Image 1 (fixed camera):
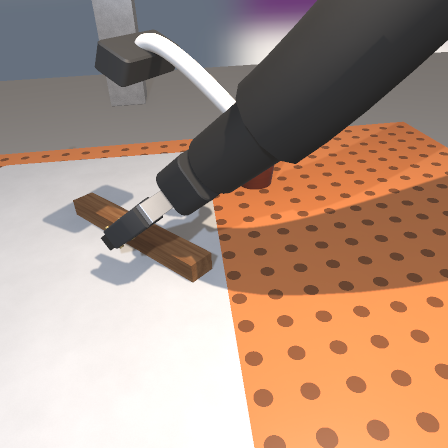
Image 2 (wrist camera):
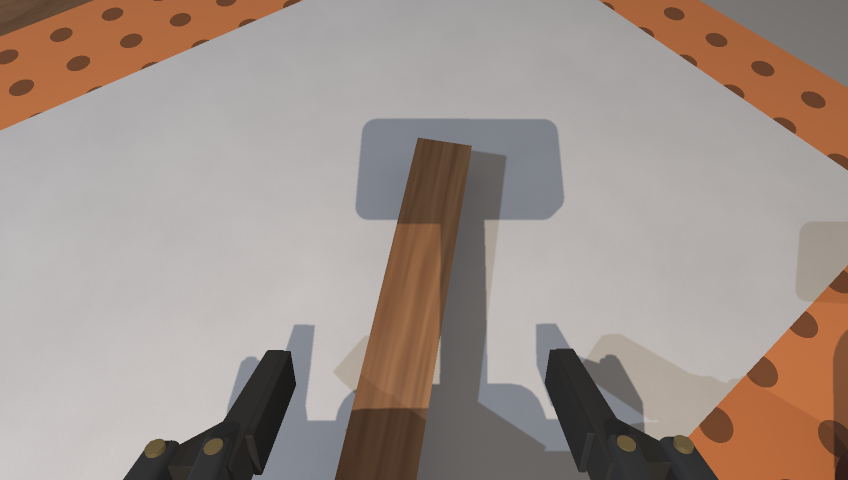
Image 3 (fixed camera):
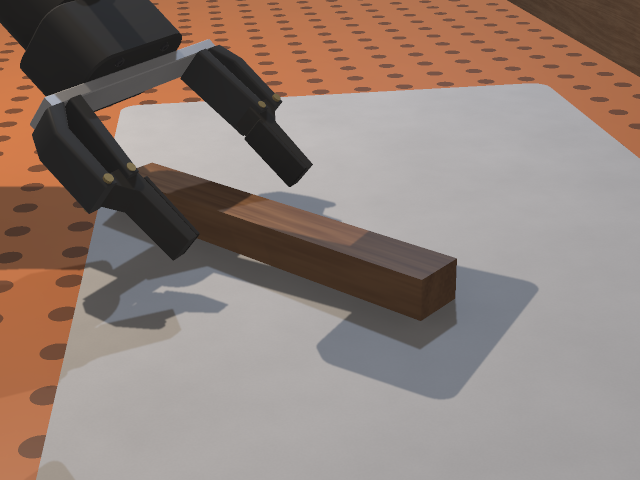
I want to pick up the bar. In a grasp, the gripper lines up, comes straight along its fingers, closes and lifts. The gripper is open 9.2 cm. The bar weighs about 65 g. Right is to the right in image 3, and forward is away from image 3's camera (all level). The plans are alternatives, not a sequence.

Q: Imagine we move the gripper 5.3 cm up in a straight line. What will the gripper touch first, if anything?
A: Nothing

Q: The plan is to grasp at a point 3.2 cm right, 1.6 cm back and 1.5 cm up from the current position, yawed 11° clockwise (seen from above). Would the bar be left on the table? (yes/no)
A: yes

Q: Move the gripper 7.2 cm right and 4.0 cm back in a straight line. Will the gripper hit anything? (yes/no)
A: no

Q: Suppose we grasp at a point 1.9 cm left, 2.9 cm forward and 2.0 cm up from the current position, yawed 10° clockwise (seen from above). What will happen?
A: The fingers miss it, and close on air.

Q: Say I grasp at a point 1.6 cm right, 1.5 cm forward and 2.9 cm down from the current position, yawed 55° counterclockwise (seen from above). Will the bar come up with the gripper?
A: No

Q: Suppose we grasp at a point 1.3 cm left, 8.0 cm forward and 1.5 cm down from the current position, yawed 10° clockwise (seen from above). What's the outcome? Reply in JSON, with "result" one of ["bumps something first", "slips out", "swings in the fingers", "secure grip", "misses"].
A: {"result": "bumps something first"}

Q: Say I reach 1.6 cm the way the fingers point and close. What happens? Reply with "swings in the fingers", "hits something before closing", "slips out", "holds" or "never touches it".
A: holds

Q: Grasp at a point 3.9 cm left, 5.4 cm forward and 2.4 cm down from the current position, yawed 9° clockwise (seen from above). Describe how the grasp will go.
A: A finger hits the table on the way in.

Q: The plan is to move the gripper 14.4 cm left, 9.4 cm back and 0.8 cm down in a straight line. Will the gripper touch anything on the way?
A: Yes.
